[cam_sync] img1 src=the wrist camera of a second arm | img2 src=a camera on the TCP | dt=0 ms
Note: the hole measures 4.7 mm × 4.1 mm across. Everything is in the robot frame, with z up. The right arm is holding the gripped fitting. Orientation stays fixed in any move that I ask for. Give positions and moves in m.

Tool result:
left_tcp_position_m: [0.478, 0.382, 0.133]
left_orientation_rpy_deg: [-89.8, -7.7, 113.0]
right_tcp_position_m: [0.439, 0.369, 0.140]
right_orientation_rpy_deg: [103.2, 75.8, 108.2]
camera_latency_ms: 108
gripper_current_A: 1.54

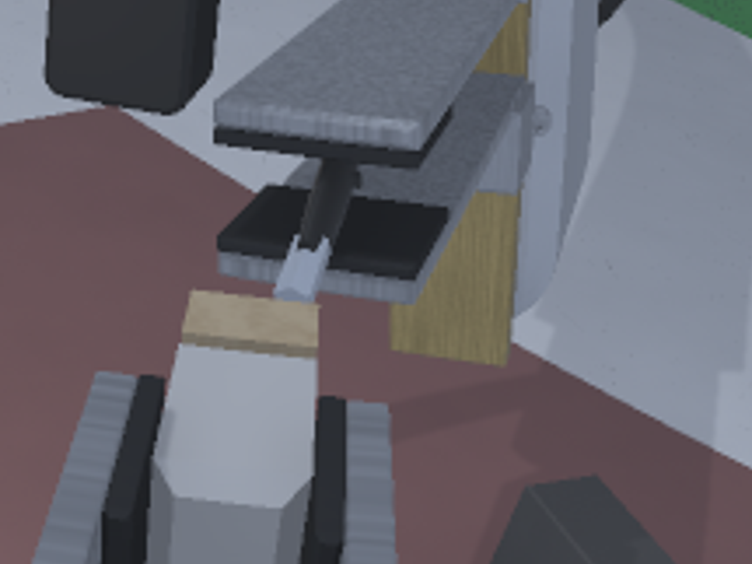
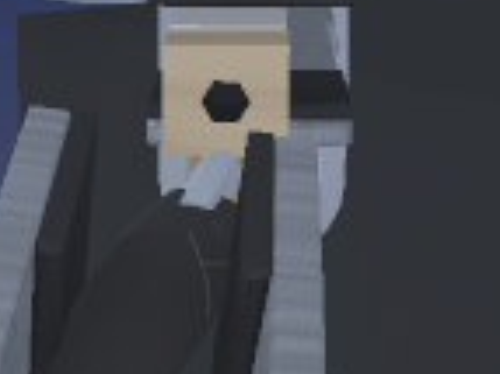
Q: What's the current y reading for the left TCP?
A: 0.382 m
